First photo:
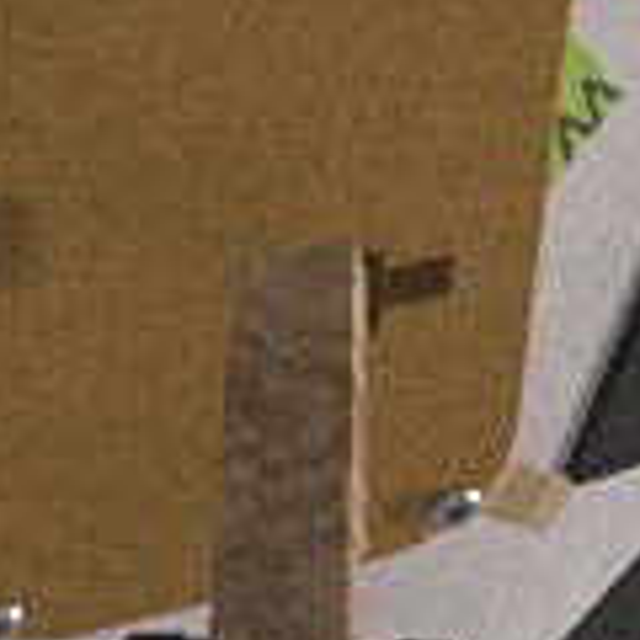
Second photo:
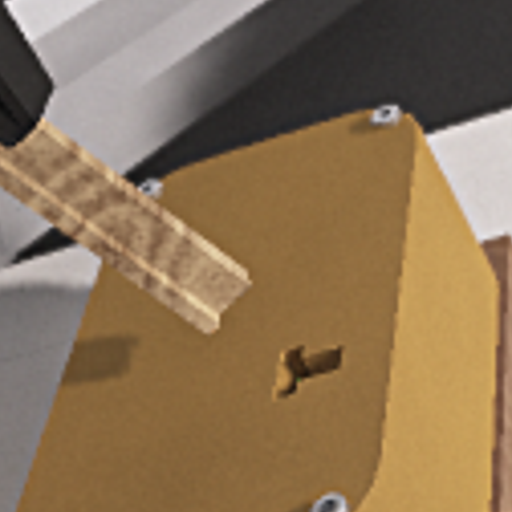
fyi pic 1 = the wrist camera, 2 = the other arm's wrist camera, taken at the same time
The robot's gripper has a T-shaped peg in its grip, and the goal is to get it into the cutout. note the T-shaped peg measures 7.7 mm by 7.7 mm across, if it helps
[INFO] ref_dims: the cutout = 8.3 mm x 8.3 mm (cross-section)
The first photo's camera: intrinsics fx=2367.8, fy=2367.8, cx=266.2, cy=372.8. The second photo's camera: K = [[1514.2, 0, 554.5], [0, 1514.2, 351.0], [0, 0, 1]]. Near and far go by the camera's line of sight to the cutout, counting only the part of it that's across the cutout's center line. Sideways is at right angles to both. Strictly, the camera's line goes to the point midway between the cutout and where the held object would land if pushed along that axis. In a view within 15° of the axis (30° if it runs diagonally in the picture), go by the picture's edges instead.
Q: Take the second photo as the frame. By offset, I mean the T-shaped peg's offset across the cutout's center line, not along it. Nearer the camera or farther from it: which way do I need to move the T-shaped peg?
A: Nearer the camera.

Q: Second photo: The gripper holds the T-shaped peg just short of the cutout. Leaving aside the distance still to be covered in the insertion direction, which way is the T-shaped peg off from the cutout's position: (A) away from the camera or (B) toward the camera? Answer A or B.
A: A

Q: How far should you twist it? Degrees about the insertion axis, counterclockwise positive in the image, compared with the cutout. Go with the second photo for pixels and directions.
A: -17

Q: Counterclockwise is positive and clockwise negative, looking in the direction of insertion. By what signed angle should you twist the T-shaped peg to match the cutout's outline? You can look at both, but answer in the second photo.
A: -17°

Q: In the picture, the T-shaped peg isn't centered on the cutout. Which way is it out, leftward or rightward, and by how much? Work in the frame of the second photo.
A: Leftward, 4 mm

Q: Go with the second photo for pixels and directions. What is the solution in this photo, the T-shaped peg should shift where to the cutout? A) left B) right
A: B

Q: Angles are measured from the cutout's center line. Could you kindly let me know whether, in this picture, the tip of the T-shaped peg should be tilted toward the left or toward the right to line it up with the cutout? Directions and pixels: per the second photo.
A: The tip should be tilted toward the left.

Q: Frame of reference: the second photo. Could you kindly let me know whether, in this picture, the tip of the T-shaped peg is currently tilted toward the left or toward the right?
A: The tip is tilted toward the right.

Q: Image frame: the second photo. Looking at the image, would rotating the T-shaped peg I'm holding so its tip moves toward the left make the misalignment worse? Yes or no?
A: No
